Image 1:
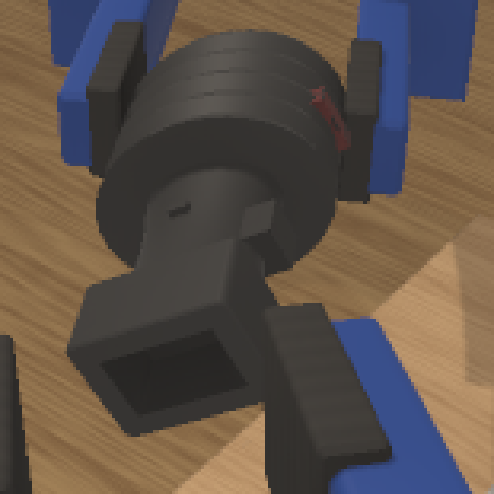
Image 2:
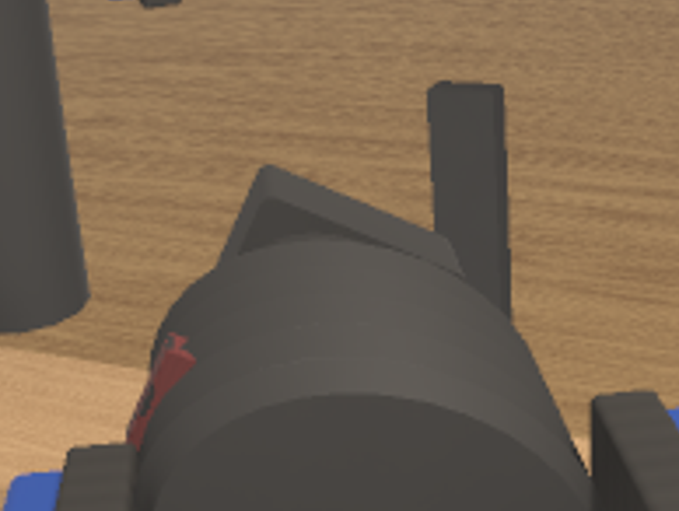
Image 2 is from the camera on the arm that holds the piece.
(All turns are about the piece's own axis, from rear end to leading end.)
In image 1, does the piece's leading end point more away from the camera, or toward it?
Toward

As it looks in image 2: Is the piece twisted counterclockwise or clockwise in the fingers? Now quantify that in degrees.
Clockwise, 29°
